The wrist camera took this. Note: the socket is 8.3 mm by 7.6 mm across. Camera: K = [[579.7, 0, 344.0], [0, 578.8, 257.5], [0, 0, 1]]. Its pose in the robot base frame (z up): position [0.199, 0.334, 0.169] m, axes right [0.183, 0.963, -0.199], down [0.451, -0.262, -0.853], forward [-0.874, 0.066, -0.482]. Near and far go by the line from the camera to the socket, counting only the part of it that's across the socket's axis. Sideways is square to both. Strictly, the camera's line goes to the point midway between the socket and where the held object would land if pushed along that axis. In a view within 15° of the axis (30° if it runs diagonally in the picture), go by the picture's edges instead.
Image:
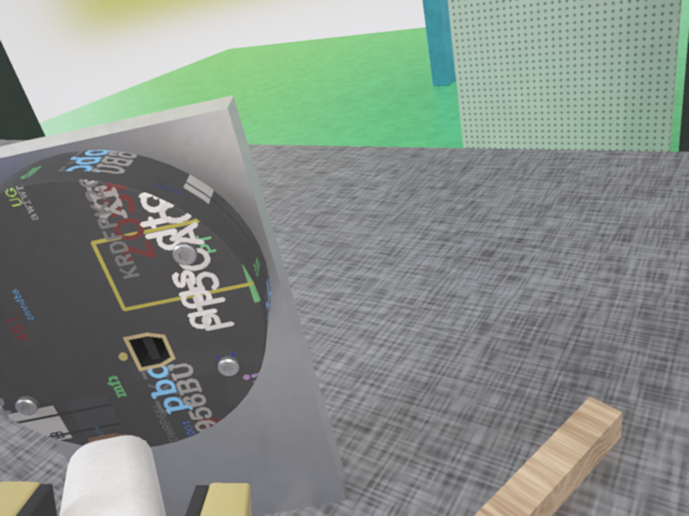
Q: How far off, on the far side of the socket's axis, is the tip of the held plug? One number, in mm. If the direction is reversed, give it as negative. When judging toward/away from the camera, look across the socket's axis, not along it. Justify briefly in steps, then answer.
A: Leading end at (112, 454), socket at (150, 350)
Gap along the axis ≈ 31.5 mm
Pushed straight in, it lands at (152, 349)
Its miss has a component of 1.8 px nearer to the camera
Scale that way ≈ 3.4 px/mm
Offset = 1.8 / 3.4 = 0.5 mm
=> -0.5
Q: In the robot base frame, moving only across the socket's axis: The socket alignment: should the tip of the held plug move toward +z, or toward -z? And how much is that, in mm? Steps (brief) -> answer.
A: Move to the right ≈ -0.2 mm, along [0.11, 0.80, -0.59]
Move further from the camera ≈ 0.5 mm, along [-0.08, -0.59, -0.80]
z: -0.2 × -0.59 + 0.5 × -0.8 = -0.3 mm
=> 0.3 mm -z
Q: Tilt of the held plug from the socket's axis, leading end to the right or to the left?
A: left
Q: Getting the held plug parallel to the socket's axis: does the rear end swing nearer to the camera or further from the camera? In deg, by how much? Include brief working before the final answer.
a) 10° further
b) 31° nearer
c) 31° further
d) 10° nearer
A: If it were straight, the held plug would be seen about 50° from end-on
It's seen about 19° from end-on
Its rear end leans 50 - 19 = 31° nearer to the camera, so its leading end points further from the camera
=> c
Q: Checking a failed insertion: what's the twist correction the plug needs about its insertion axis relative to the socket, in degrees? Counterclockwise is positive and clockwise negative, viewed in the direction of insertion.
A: 13°
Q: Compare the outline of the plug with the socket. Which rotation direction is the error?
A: Clockwise
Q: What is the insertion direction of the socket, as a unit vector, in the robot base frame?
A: [-0.99, 0.13, 0.00]
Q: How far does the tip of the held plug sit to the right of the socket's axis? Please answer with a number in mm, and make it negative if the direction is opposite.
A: +0.2
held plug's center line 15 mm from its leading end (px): (113, 486)
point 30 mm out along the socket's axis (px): (112, 450)
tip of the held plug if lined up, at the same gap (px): (110, 456)
